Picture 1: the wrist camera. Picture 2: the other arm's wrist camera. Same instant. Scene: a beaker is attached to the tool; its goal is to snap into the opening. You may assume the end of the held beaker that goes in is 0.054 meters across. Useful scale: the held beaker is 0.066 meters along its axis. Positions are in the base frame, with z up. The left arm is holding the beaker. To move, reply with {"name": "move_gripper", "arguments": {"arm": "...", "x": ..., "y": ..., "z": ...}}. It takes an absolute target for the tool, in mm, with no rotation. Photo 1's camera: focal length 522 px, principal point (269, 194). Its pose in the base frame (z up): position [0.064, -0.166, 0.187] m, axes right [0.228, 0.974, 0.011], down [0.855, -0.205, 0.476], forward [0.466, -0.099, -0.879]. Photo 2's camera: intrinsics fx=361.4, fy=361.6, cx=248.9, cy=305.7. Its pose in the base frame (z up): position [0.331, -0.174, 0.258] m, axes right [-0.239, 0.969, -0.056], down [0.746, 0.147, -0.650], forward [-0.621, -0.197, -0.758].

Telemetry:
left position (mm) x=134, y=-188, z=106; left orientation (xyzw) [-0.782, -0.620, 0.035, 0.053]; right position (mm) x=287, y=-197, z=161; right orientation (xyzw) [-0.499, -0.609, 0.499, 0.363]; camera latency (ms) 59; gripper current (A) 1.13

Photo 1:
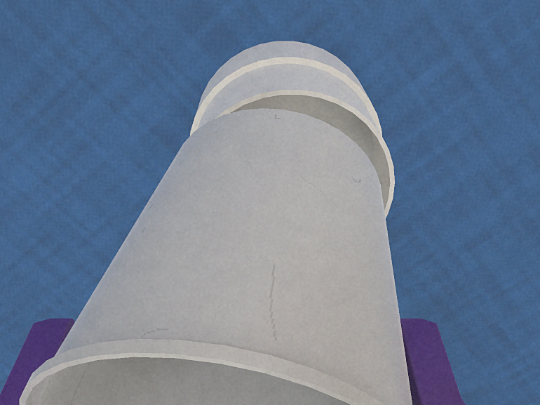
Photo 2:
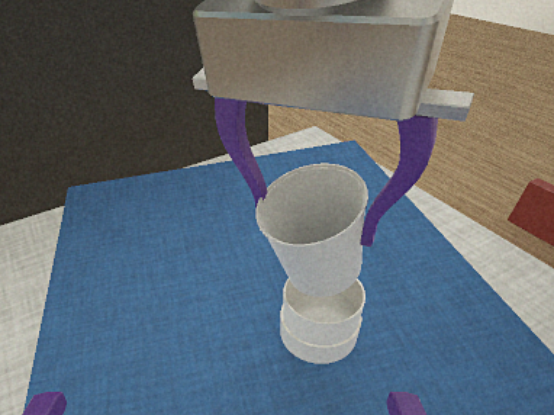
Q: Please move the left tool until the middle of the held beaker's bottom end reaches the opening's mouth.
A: {"name": "move_gripper", "arguments": {"arm": "left", "x": 143, "y": -185, "z": 88}}
